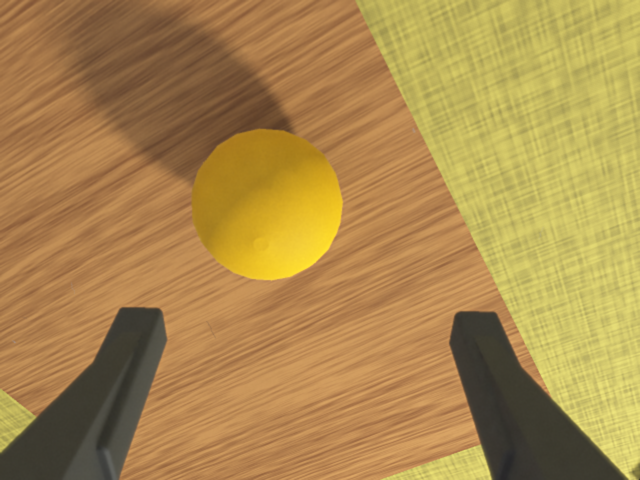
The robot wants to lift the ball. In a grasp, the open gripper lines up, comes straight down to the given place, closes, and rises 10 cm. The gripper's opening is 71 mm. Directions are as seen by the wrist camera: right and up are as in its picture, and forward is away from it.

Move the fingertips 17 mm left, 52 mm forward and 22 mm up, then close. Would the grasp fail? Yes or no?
Yes

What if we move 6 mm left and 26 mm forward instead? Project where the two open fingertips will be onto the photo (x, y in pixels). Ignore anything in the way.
[170, 310] and [409, 313]
